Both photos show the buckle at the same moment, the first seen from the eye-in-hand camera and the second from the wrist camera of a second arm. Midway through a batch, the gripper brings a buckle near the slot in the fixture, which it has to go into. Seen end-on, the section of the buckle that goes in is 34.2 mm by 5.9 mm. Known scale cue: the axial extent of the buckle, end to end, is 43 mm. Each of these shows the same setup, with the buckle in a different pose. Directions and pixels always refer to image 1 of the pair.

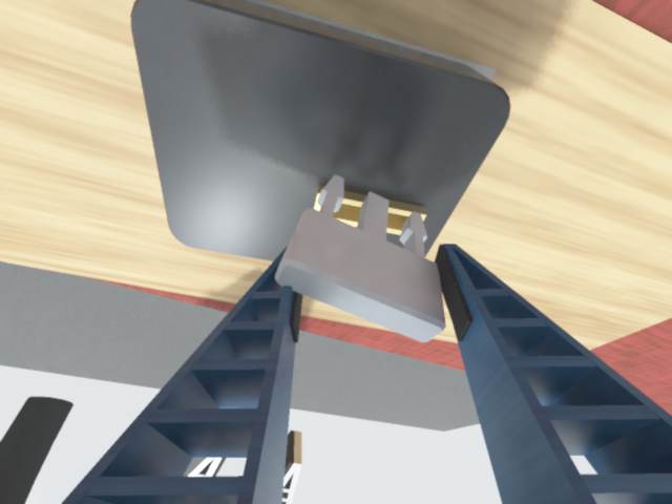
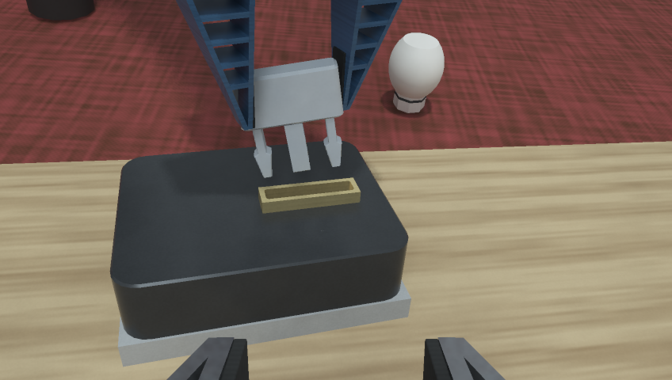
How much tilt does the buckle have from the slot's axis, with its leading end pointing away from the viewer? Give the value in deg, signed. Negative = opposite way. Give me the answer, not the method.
4
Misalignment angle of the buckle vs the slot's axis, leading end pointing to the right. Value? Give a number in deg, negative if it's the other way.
9
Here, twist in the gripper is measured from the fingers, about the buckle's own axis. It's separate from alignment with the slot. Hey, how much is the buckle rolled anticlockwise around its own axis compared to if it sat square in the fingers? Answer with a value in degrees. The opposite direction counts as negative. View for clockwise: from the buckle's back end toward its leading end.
-23
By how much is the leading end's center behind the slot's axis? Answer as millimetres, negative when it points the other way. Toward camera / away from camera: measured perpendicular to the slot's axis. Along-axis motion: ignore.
-8.8

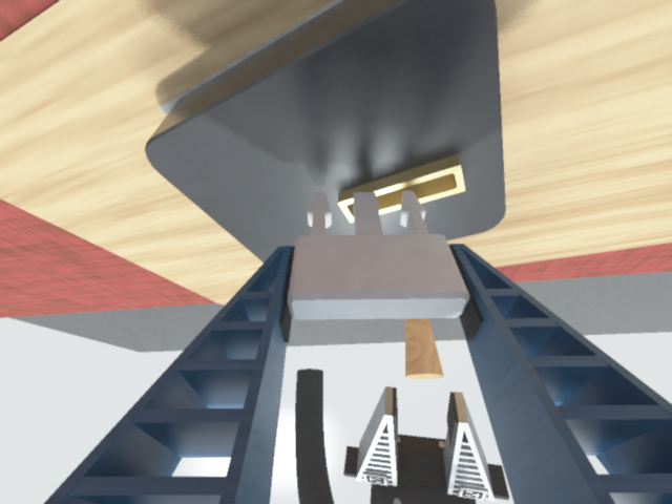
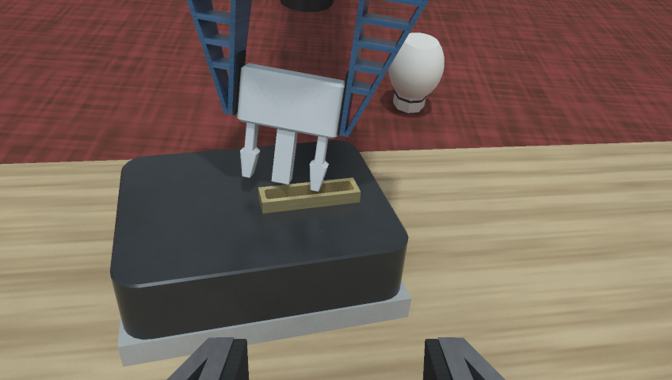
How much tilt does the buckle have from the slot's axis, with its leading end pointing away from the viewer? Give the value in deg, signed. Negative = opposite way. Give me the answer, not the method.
10
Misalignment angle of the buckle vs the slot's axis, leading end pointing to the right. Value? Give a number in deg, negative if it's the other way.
-5
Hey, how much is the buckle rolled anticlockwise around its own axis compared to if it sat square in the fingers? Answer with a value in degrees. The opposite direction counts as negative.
0
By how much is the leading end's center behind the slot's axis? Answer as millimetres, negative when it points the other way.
-1.9

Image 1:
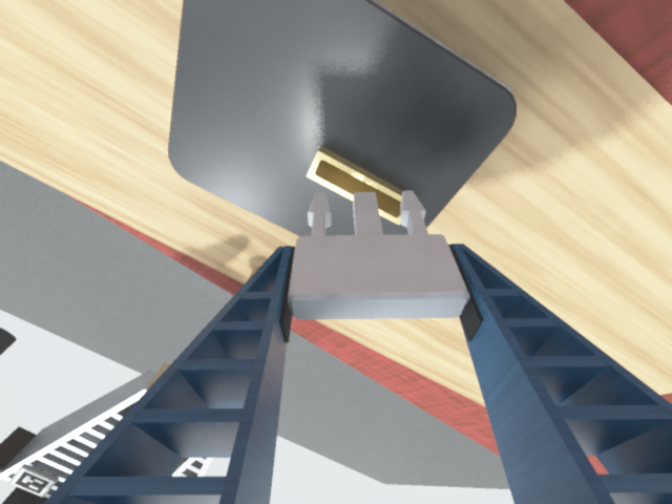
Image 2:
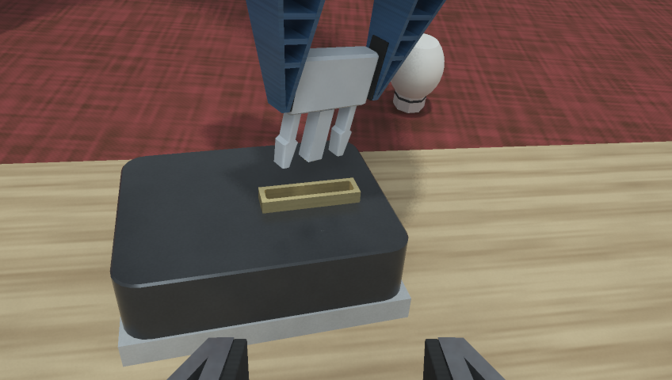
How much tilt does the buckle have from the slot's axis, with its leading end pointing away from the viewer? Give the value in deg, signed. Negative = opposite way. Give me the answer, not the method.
-4
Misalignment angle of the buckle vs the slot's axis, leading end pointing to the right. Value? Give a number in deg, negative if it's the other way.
-10
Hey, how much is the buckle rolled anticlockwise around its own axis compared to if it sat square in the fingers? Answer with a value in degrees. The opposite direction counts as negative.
0
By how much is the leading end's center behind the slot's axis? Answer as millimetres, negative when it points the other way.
-3.0

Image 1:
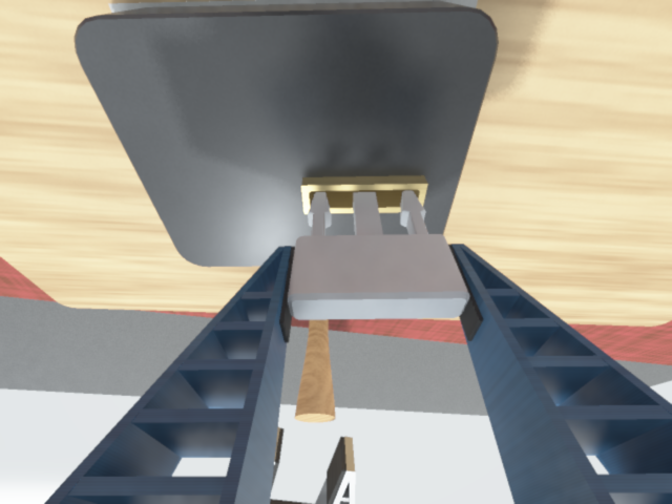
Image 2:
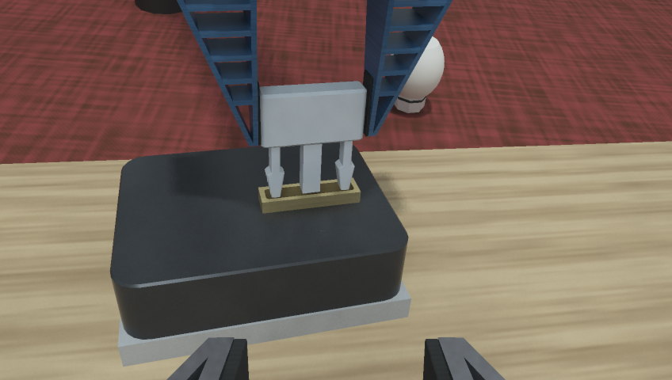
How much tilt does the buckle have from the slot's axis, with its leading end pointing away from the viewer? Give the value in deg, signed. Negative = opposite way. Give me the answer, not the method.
0
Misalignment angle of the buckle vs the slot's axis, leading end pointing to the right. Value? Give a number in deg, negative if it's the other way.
0
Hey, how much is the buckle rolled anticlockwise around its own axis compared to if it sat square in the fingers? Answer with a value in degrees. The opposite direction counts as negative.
0
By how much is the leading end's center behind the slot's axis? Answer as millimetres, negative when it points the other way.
0.0

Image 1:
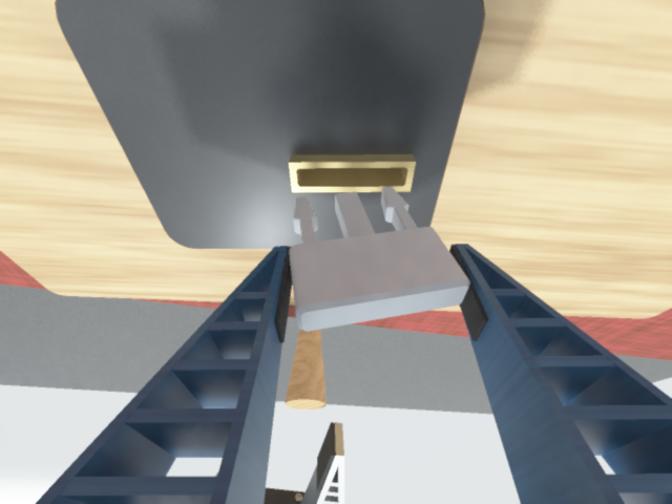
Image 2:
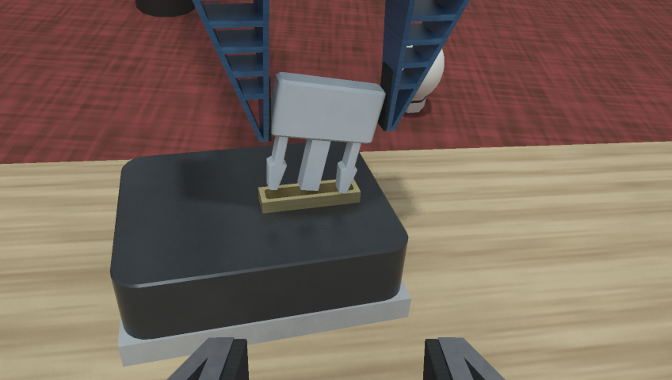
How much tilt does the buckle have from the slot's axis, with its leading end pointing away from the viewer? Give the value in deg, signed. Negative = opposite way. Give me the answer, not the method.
-1
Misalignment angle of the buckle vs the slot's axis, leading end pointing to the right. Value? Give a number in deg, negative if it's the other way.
-11
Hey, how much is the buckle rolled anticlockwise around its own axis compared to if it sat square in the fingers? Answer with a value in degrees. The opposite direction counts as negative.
0
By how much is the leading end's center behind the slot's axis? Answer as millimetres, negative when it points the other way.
5.0
